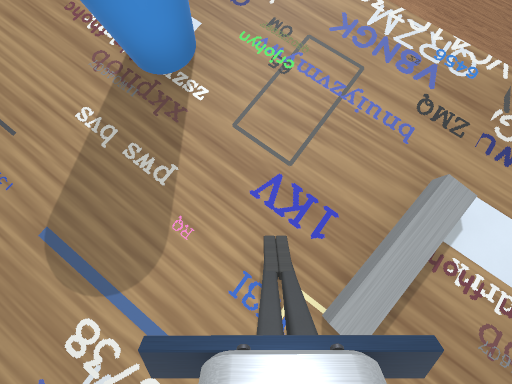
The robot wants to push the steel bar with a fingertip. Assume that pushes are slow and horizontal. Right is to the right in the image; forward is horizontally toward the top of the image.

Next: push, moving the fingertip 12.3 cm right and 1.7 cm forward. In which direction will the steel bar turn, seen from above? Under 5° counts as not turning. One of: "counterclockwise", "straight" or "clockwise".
clockwise
